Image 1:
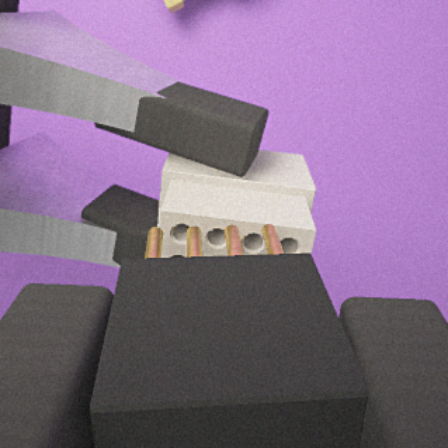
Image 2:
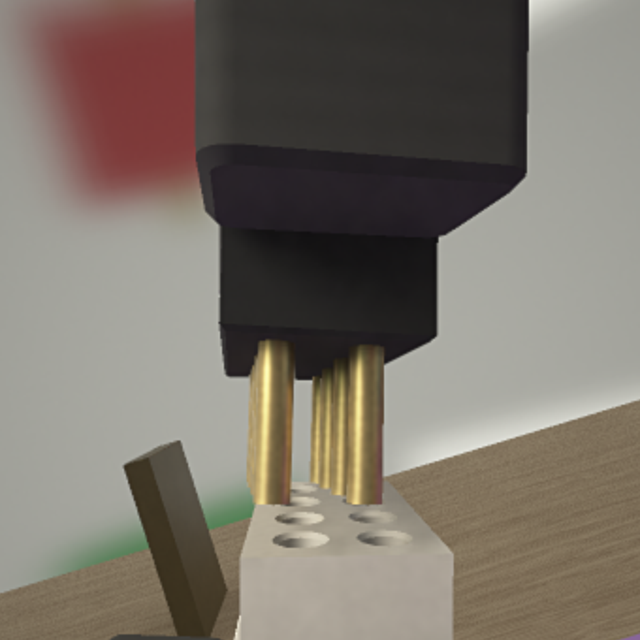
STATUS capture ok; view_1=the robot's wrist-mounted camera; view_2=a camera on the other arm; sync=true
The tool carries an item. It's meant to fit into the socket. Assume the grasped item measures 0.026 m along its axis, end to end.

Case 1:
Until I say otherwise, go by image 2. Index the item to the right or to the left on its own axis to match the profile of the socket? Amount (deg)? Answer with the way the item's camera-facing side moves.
6° left

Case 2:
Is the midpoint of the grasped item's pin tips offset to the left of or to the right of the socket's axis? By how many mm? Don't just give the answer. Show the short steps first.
Leading end at x=302, y=490, socket at x=333, y=508
Gap along the axis ≈ 2.0 mm
Pushed straight in, it lands at x=302, y=520
Its miss has a component of 31.7 px to the left
Scale that way ≈ 14.2 px/mm
Offset = 31.7 / 14.2 = 2.2 mm
Answer: 2.2 mm left

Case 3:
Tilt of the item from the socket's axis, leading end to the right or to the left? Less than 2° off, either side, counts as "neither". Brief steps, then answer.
Leading end at x=302, y=490
10 mm back along its center line: x=305, y=344
If it were straight, that would be at x=302, y=341
The difference has a component of 3.0 px to the right
At about 14.75 px/mm, that's 3.0 / 14.75 = 0.2 mm
Its rear end leans asin(0.2 / 10) = 1° that way, so its leading end points to the left
Answer: neither

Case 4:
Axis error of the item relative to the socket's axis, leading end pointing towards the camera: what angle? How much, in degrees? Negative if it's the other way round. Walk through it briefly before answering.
Leading end at x=302, y=490
10 mm back along its center line: x=305, y=344
If it were straight, that would be at x=302, y=341
The difference has a component of 1.1 px further from the camera
At about 0.94 px/mm, that's 1.1 / 0.94 = 1.2 mm
Its rear end leans asin(1.2 / 10) = 7° that way, so its leading end points nearer to the camera
Answer: 7

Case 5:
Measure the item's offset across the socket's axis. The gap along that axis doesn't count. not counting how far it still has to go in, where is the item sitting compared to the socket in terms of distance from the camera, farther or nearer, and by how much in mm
nearer, 3.2 mm

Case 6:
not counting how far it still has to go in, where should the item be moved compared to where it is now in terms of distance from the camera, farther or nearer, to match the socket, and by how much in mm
farther, 3.2 mm
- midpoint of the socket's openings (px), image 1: x=232, y=256
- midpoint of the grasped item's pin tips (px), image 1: x=212, y=247
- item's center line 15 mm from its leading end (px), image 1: x=221, y=339
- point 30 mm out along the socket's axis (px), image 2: x=335, y=93
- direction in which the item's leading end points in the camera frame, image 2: [-0.02, 1.00, -0.08]
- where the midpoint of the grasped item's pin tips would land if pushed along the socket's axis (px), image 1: x=213, y=239
